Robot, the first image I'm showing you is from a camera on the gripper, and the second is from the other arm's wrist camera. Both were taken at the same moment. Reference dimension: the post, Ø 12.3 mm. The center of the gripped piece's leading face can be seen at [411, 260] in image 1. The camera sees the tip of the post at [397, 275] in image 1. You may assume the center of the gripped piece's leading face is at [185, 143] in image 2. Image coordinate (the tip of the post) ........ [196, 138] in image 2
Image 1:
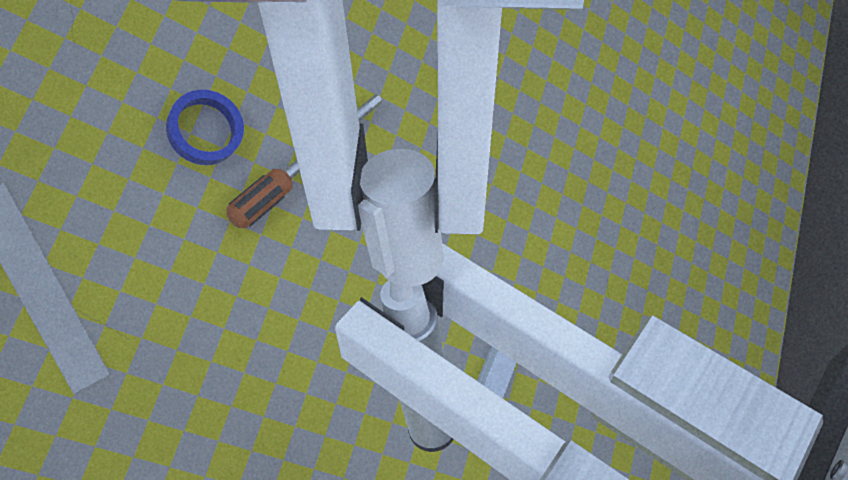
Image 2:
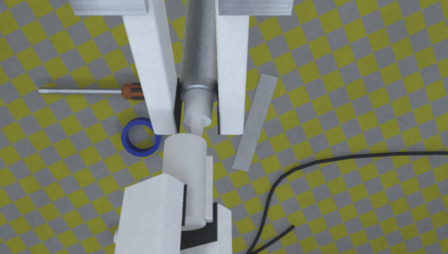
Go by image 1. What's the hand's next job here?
Swing the gripped piece's tail end 3° farther from the camera, pivoting on its leading end. Shift the gripped piece 4.1 mm left and 1.3 mm closer to the camera. Then guide it straight on.
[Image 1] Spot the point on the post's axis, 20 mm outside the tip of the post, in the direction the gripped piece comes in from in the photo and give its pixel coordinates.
[385, 222]
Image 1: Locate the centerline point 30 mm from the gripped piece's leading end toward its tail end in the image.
[397, 179]
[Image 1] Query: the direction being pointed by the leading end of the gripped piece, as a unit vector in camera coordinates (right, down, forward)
[0.07, 0.60, 0.80]
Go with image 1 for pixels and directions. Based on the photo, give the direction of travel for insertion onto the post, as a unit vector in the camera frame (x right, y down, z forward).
[0.10, 0.64, 0.76]
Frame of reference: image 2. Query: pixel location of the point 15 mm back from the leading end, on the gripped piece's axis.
[184, 179]
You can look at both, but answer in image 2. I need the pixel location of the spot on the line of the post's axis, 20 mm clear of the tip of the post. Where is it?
[194, 187]
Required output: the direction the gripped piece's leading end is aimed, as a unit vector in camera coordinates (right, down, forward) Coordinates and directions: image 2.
[-0.02, -0.85, 0.52]
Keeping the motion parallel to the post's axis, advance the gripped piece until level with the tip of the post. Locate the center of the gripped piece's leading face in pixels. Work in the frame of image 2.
[186, 136]
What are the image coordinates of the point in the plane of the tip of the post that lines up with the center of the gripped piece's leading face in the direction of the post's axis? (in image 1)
[412, 267]
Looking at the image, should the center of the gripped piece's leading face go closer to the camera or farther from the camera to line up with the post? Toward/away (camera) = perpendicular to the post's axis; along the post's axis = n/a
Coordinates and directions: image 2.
farther
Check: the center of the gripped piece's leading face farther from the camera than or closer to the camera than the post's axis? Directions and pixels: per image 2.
closer
